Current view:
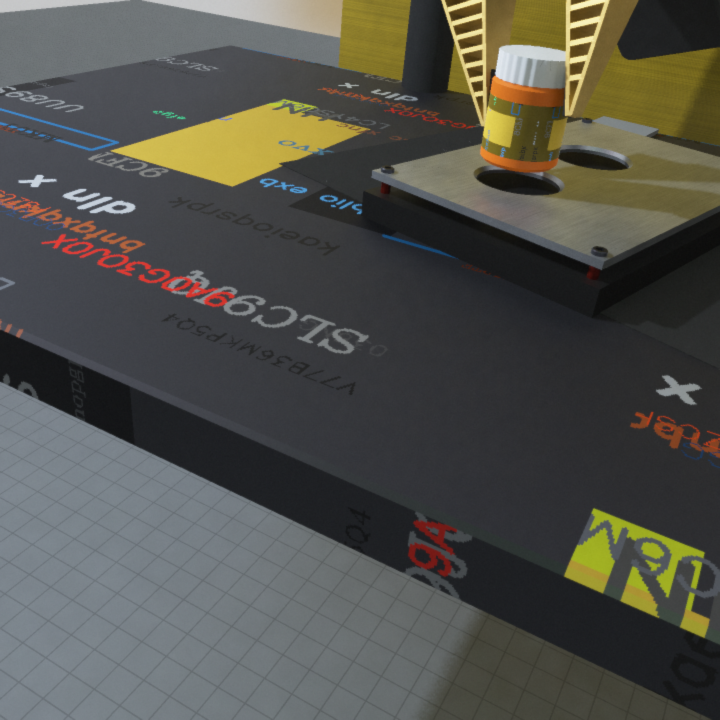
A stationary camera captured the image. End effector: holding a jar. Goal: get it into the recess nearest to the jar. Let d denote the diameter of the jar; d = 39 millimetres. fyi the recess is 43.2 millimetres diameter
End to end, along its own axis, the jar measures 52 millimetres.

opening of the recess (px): [518, 179]
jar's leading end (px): [517, 161]
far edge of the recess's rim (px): [521, 167]
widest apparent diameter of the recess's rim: 84 px
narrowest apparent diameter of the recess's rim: 25 px
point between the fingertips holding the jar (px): [528, 121]
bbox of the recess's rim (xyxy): [477, 165, 560, 193]
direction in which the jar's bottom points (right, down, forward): [-0.08, 0.85, 0.52]
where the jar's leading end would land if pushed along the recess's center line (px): [514, 180]
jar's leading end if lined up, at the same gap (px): [522, 160]
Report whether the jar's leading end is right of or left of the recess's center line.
left
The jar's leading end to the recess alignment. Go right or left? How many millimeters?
2.3 mm right
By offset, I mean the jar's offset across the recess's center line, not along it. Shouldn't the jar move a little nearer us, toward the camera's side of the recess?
No
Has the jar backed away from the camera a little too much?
No
